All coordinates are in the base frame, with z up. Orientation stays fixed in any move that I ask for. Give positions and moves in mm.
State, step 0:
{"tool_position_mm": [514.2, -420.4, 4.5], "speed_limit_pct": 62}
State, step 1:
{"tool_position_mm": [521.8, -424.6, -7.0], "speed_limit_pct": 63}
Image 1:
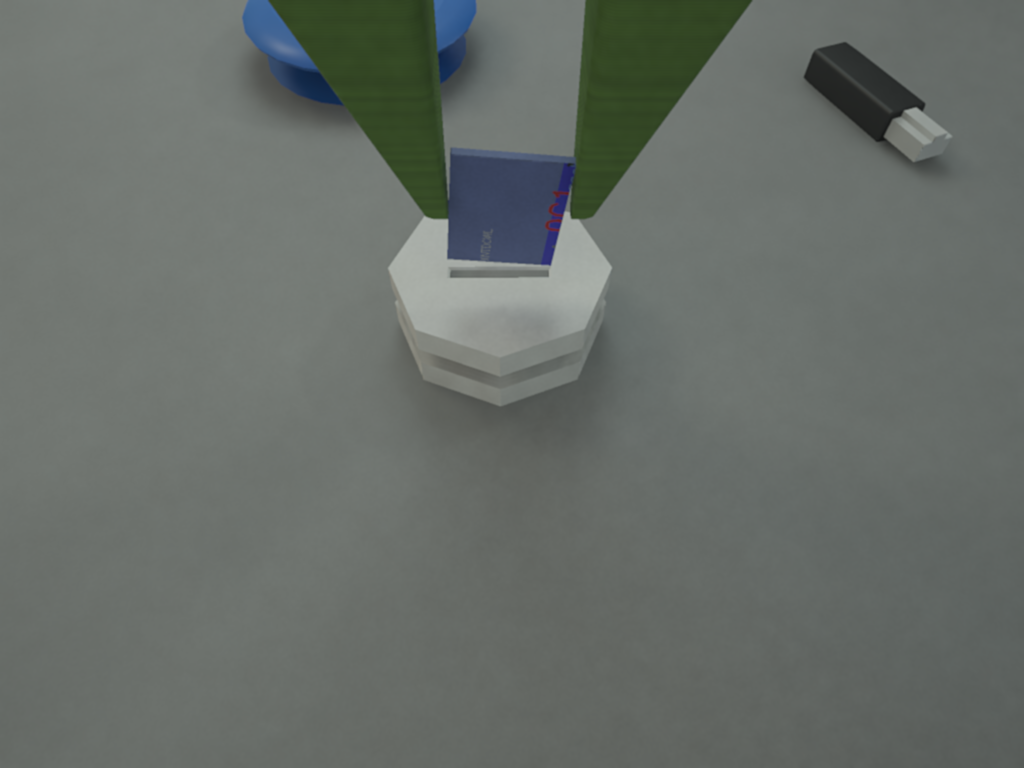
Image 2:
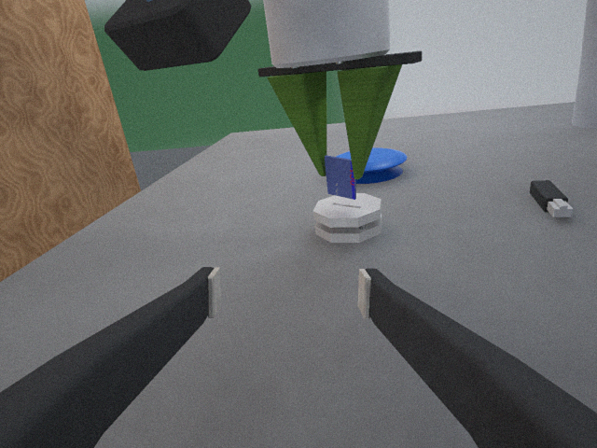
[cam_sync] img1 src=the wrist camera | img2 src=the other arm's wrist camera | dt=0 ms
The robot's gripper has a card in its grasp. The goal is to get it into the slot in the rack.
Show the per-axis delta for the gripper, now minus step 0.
[7.6, -4.2, -11.5]

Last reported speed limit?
63%
